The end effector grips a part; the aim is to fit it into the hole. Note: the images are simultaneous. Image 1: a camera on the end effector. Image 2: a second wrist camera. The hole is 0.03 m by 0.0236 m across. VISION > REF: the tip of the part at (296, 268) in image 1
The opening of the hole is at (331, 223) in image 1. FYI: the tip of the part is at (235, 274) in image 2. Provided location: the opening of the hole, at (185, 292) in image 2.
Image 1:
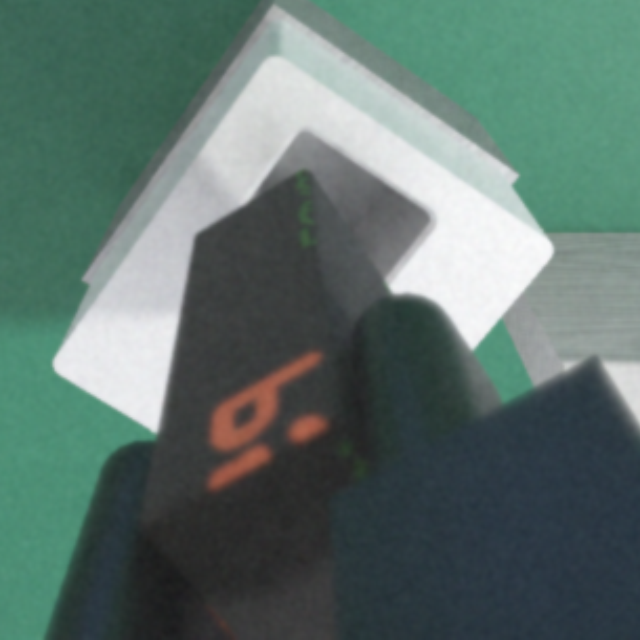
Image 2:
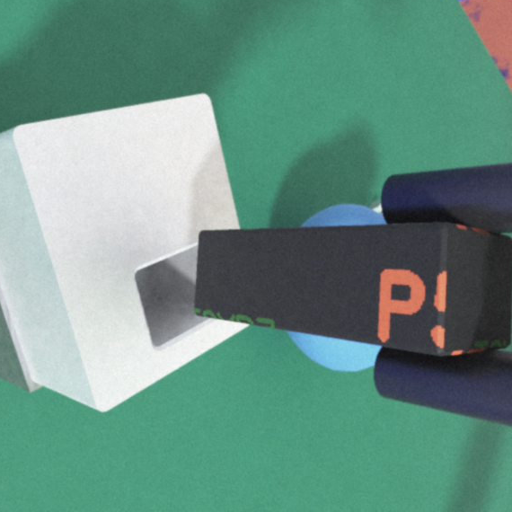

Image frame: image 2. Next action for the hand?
Swing the part's back end 2.1° away from the camera, pivoting on its leading end. Twist it 22.3° counterclockwise, as seen from its back end. Shift the part 6.2 mm down in the image and 2.7 mm toward the camera. Then push it straight in.
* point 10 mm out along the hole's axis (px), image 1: (334, 244)
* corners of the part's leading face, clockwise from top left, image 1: (196, 236), (305, 170), (393, 299), (287, 360)
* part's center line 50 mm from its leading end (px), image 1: (308, 458)
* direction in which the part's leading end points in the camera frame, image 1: [-0.01, -0.30, 0.95]
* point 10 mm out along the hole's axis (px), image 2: (207, 294)
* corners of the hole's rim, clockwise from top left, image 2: (135, 272), (212, 239), (229, 309), (156, 349)
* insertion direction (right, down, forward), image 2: [-0.68, 0.00, 0.73]
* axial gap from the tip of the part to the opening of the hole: 18.2 mm
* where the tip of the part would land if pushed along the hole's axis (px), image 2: (194, 272)
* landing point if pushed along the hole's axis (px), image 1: (295, 228)
